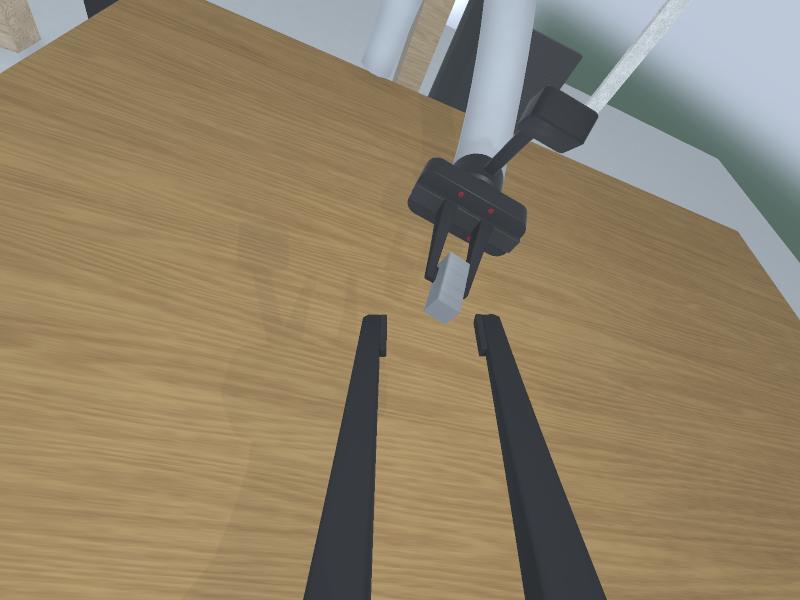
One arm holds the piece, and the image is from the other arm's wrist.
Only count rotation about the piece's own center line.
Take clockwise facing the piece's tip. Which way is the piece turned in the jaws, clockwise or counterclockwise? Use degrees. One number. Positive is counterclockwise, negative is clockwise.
-6.0

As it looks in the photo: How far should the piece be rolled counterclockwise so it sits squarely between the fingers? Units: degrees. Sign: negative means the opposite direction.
6.0
